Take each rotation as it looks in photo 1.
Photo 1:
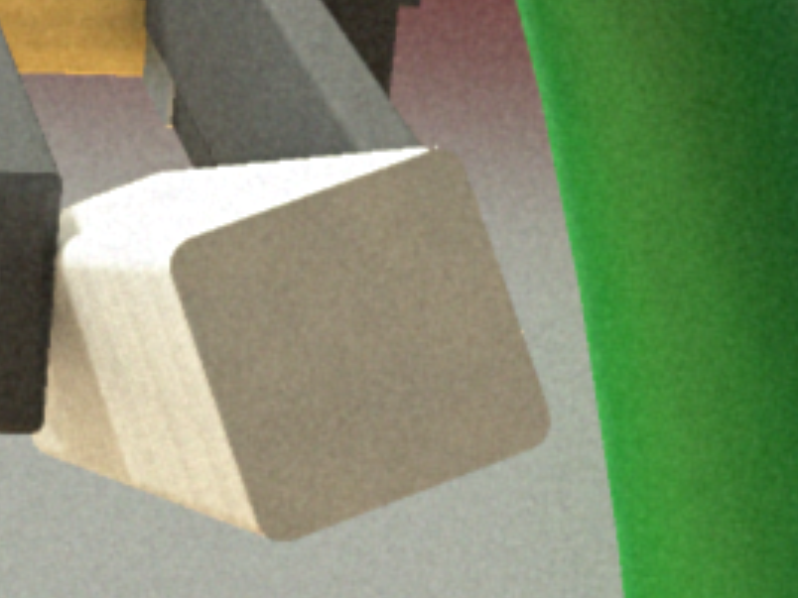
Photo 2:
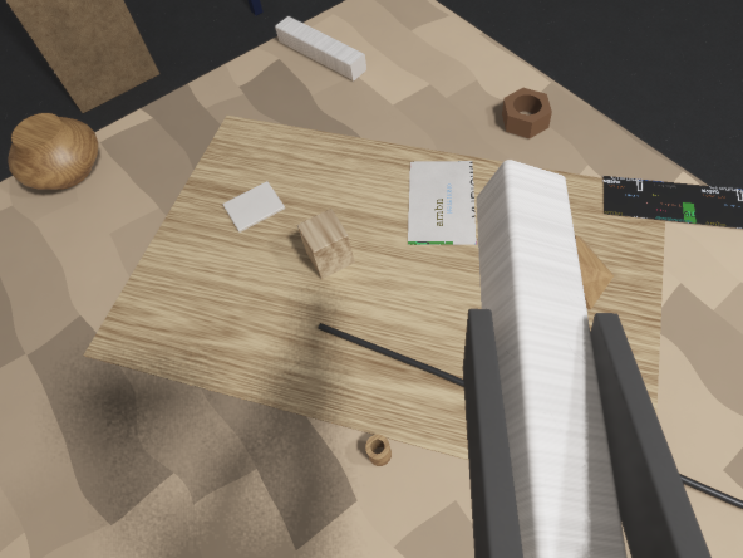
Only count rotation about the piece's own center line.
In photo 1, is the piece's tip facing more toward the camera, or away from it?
toward
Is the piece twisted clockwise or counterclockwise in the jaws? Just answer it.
counterclockwise
